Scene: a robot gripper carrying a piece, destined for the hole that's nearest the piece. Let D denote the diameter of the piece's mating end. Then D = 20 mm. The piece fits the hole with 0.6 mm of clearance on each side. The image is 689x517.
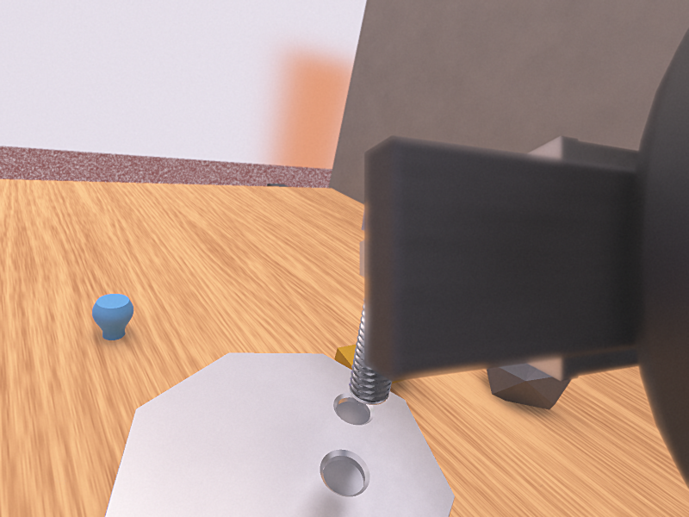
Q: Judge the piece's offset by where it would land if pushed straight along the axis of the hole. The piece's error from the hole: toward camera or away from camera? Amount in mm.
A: Away from camera, 12 mm.
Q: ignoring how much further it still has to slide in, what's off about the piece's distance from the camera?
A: it's too far
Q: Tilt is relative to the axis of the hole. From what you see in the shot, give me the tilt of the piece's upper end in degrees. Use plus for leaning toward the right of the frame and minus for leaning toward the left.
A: -5°
